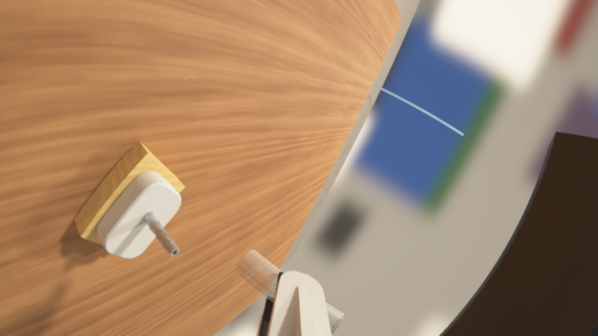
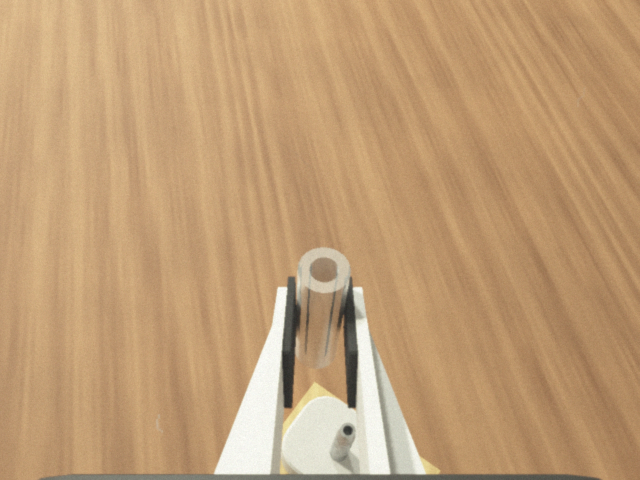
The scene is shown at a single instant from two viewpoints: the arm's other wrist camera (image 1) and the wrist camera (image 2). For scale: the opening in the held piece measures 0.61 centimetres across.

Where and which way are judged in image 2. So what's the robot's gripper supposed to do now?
Tilt the held piece's tail end 2 degrees right, pivoting on its leading end. Shift the held piece 14.8 mm right and 10.5 mm toward the camera. Then guide it straight on.

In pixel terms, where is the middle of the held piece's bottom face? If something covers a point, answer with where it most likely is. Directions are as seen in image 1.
(245, 260)

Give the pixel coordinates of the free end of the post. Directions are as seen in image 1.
(175, 252)

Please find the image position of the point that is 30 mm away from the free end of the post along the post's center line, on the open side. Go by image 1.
(226, 308)

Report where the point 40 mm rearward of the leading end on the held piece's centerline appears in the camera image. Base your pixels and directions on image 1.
(332, 325)

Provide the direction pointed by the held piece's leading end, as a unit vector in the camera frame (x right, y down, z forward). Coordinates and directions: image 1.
[-0.80, -0.48, 0.36]

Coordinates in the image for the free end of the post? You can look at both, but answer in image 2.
(347, 430)

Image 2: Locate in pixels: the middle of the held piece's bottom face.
(315, 349)

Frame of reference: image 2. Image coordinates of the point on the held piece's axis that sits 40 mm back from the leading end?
(324, 271)

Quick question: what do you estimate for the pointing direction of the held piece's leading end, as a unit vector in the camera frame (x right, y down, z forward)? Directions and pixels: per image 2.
[-0.05, 0.56, 0.83]

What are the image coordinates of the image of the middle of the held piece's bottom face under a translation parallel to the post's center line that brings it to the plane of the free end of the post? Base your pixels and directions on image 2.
(309, 380)

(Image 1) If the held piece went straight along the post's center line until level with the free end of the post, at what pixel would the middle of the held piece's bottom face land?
(207, 225)

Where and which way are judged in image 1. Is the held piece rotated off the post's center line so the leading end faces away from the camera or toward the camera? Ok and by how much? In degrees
Away, 2 degrees

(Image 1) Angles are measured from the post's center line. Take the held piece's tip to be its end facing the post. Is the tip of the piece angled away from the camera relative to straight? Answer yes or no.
yes

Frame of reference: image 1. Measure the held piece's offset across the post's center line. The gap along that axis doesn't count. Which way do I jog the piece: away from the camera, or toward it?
toward
